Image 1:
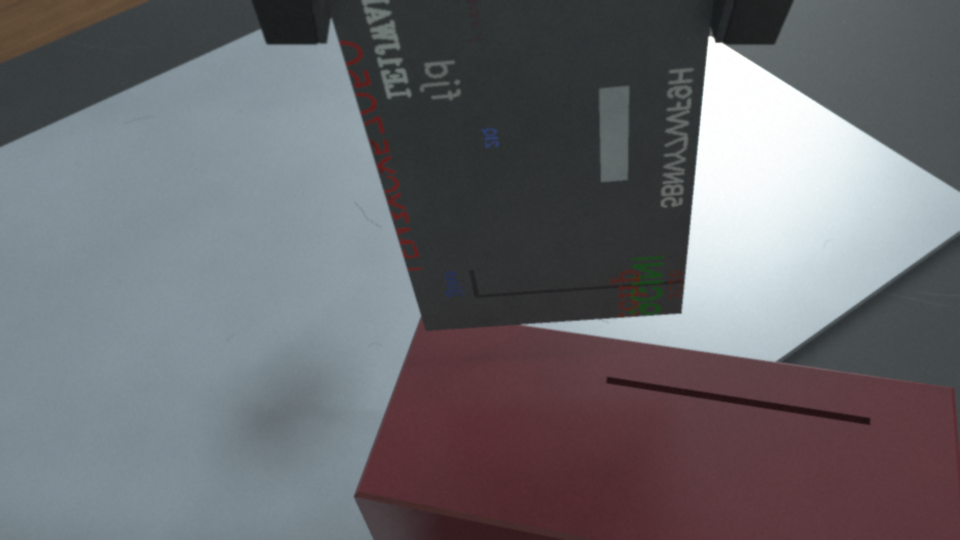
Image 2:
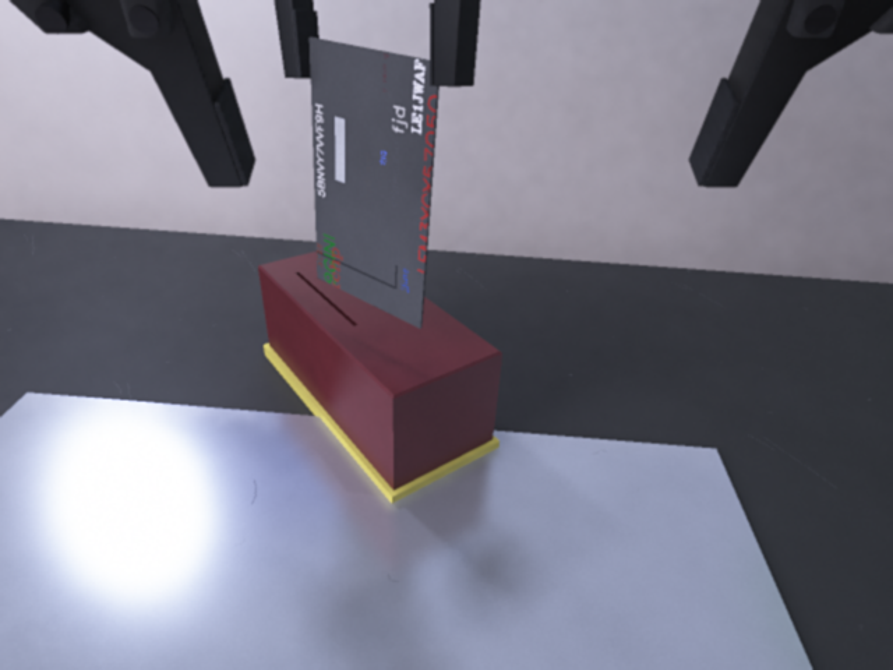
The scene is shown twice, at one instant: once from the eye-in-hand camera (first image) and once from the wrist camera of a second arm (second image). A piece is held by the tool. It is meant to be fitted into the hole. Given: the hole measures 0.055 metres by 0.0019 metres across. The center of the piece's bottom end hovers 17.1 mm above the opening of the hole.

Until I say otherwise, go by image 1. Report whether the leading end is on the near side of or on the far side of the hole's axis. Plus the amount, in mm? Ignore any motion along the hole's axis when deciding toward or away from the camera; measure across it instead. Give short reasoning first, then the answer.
Image 1: leading end at (551, 321), hole at (733, 400)
Image 2: leading end at (366, 301), hole at (324, 297)
Let g be the gap along the axis, d the offset away from image 1's camera, and s the offset to the right in image 1
s ≈ -38.9 mm
In image 1 it looks 7.8 mm out along the axis: 0.54 g + 0.83 d + 0.15 s = 7.8
In image 2 it looks -2.8 mm out along the axis: 0.87 g - 0.25 d + 0.42 s = -2.8
Solving: g = 17.1 mm, d = 5.3 mm
So: 5.3 mm to the far side
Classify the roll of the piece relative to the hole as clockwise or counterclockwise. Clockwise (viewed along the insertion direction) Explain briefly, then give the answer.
Across its leading end, its midline runs from (432, 329) to (674, 313)
Matched to the hole, that would run from (436, 304) to (674, 339)
So it's rolled about 15° counterclockwise
So: counterclockwise
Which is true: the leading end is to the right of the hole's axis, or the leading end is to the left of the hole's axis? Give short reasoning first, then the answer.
Leading end at (551, 321), hole at (733, 400)
Gap along the axis ≈ 17.1 mm
Pushed straight in, it lands at (555, 366)
Its miss has a component of 179.9 px left
Scale that way ≈ 4.62 px/mm
Offset = 179.9 / 4.62 = 38.9 mm
So: left
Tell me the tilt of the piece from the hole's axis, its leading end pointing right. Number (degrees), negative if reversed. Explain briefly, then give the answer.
Leading end at (551, 321)
50 mm back along its center line: (535, 154)
If it were straight, that would be at (538, 144)
The difference has a component of 1.2 px left
At about 5.89 px/mm, that's 1.2 / 5.89 = 0.2 mm
Its upper end leans asin(0.2 / 50) = 0° that way
So: 0
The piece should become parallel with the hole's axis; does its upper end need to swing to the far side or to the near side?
far side
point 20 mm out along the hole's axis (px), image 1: (744, 345)
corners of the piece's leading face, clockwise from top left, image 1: (432, 327), (674, 311), (674, 314), (432, 331)
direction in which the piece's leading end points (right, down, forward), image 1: [0.12, 0.60, 0.79]
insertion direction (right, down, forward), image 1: [0.11, 0.64, 0.76]
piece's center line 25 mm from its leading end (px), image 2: (367, 239)
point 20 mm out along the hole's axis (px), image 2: (321, 255)
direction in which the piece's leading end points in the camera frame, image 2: [-0.08, 0.85, 0.52]
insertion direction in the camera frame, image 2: [-0.04, 0.84, 0.55]
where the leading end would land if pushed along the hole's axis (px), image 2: (367, 339)
